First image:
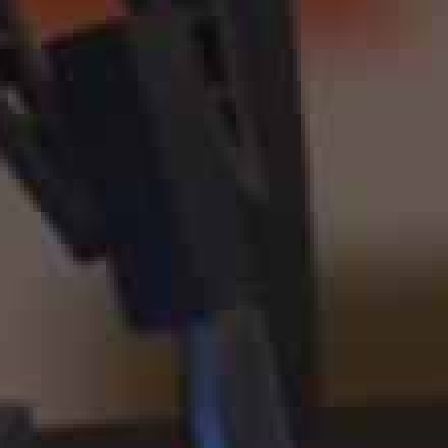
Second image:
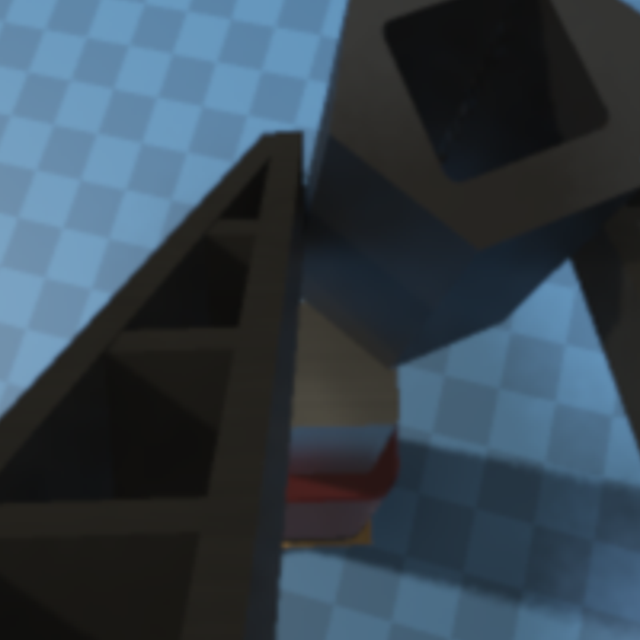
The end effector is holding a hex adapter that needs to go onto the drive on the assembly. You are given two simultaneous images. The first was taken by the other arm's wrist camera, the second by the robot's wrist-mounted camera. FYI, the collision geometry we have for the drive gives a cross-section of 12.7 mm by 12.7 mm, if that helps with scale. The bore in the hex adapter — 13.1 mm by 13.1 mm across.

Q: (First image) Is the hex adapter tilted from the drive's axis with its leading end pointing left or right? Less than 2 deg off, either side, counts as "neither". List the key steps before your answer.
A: Leading end at (194, 311)
30 mm back along its center line: (144, 139)
If it were straight, that would be at (153, 137)
The difference has a component of 9.5 px left
At about 6.08 px/mm, that's 9.5 / 6.08 = 1.6 mm
Its back end leans asin(1.6 / 30) = 3° that way, so its leading end points right
So: Right
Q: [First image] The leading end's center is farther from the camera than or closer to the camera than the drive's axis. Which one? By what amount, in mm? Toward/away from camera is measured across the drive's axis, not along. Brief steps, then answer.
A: Leading end at (194, 311), drive at (214, 315)
Gap along the axis ≈ 3.9 mm
Pushed straight on, it lands at (199, 333)
Its miss has a component of 13.3 px closer to the camera
Scale that way ≈ 1.04 px/mm
Offset = 13.3 / 1.04 = 12.8 mm
So: Closer, 12.8 mm
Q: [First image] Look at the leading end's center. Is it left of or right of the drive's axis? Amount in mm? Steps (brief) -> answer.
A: Leading end at (194, 311), drive at (214, 315)
Gap along the axis ≈ 3.9 mm
Pushed straight on, it lands at (199, 333)
Its miss has a component of 18.1 px left
Scale that way ≈ 5.81 px/mm
Offset = 18.1 / 5.81 = 3.1 mm
So: Left, 3.1 mm
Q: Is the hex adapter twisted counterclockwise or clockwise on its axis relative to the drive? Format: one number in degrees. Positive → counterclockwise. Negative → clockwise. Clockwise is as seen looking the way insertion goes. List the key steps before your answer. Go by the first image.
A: Across its leading end, its midline runs from (140, 335) to (244, 288)
Matched to the drive, that would run from (127, 335) to (258, 287)
So it's rolled about 21° counterclockwise
So: 21
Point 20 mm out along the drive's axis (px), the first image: (188, 207)
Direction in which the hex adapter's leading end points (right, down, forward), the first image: [0.26, 0.96, 0.10]
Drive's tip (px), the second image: (337, 361)
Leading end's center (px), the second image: (403, 245)
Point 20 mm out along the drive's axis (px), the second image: (345, 320)
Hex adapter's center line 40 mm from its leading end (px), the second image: (470, 118)
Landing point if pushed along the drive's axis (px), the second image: (400, 254)
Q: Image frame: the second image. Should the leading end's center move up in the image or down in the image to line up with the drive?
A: Down
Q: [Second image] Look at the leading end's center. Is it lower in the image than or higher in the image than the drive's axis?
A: Higher
